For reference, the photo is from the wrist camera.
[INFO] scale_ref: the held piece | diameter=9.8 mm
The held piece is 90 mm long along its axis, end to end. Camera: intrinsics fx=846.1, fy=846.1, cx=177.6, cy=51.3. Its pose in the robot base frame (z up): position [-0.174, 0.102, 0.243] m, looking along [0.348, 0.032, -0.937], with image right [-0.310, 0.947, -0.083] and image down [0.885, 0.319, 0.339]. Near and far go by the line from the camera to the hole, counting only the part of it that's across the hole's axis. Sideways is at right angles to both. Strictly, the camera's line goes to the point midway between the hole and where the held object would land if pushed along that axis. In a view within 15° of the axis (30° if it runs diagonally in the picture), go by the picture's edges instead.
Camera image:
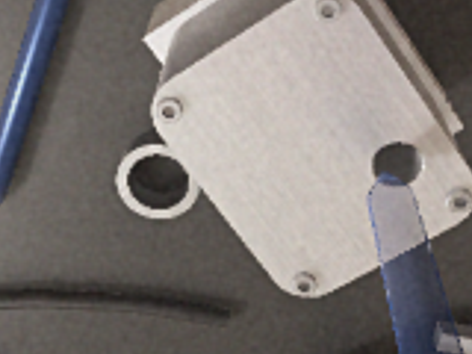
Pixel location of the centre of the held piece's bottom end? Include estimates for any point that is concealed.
(384, 176)
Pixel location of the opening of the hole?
(397, 165)
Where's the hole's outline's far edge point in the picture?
(404, 186)
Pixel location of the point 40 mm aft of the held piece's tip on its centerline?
(417, 302)
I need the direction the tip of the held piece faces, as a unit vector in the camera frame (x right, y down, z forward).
[0.08, -0.41, 0.91]
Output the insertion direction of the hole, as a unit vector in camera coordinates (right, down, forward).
[0.08, -0.34, 0.94]
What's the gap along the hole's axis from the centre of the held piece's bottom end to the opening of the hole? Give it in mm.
5.1 mm
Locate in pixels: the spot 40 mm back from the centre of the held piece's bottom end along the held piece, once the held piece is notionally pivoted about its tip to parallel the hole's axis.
(419, 288)
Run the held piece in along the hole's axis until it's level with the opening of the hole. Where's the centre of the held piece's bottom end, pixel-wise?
(381, 165)
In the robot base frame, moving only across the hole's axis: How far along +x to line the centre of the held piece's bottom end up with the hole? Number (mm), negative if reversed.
-1.4
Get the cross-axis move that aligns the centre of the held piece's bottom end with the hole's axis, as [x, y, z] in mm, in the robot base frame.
[-1.4, 3.2, 0.0]
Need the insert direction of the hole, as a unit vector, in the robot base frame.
[0.00, 0.00, -1.00]
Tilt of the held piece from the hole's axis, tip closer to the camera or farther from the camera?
closer
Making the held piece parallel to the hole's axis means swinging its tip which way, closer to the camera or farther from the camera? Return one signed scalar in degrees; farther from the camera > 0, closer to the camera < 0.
4
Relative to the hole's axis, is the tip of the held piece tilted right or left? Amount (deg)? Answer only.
right, 1 deg
